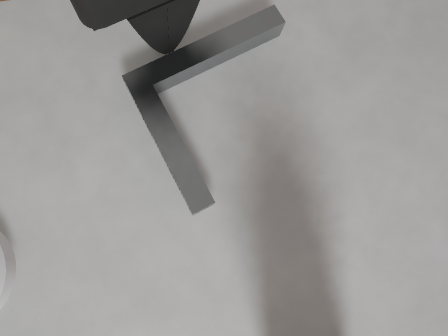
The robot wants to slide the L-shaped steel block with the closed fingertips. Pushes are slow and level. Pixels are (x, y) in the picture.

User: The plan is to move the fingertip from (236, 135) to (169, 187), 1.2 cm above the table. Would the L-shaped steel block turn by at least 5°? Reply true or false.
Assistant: true
